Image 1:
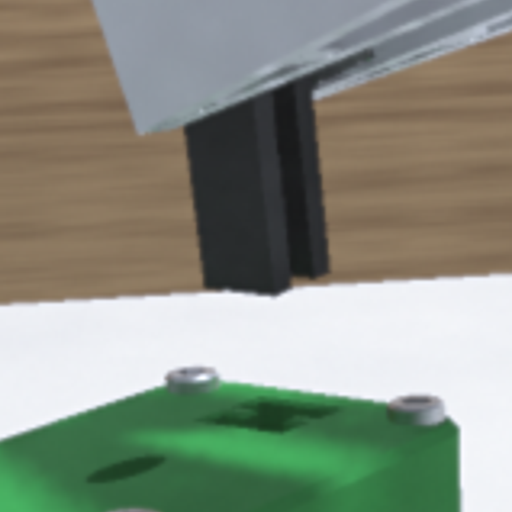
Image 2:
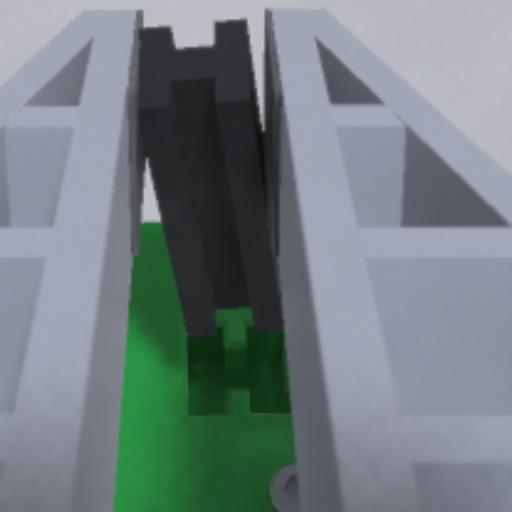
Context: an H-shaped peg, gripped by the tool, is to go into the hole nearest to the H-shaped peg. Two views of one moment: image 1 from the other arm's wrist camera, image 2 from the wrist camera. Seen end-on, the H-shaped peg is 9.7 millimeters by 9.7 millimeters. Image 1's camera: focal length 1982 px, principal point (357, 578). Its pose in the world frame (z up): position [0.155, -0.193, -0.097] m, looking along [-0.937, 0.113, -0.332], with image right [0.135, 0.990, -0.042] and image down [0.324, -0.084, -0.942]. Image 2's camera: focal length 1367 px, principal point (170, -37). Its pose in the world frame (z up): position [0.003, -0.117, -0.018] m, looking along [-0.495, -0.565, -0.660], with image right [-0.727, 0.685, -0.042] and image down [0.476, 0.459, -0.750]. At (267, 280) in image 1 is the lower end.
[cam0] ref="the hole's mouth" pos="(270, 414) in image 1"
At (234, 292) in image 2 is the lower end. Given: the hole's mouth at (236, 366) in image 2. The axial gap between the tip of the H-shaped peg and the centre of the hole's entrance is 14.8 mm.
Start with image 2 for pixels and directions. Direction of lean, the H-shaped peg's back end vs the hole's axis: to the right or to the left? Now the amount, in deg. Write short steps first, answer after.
Lower end at (234, 292)
30 mm back along its center line: (198, 96)
If it were straight, that would be at (231, 92)
The difference has a component of 32.6 px to the left
At about 11.29 px/mm, that's 32.6 / 11.29 = 2.9 mm
Its back end leans asin(2.9 / 30) = 6° that way, so its lower end points to the right
Answer: left, 6°
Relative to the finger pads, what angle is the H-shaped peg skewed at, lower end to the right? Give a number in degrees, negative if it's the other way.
7
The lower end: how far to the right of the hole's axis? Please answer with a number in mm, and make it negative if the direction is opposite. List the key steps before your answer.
Lower end at (234, 292), hole at (236, 366)
Gap along the axis ≈ 14.8 mm
Pushed straight in, it lands at (236, 372)
Its miss has a component of 0.4 px to the left
Scale that way ≈ 9.06 px/mm
Offset = 0.4 / 9.06 = 0.0 mm
Answer: 0.0
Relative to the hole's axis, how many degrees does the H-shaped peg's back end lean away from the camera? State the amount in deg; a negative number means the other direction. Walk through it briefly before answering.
If it were straight, the H-shaped peg would be seen about 35° from end-on
It's seen about 35° from end-on
Its back end leans 35 - 35 = 0°
Answer: 0
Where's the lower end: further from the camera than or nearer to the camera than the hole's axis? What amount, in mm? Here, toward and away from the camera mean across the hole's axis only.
nearer, 0.8 mm
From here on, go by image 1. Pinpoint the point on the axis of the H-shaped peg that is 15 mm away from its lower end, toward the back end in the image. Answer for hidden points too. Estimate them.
(251, 140)
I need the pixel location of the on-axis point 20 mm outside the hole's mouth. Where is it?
(259, 231)
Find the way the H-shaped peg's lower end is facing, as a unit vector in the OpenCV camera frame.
[0.09, 0.91, 0.41]
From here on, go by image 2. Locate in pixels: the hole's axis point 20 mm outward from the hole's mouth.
(234, 256)
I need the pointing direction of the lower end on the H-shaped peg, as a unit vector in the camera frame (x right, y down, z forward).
[0.14, 0.74, 0.66]
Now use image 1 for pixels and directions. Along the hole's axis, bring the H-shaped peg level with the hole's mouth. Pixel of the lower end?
(275, 415)
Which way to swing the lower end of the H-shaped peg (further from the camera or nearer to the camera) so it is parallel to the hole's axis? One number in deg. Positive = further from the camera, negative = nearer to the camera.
-5
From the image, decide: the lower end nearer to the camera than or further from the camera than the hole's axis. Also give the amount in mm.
nearer, 0.5 mm
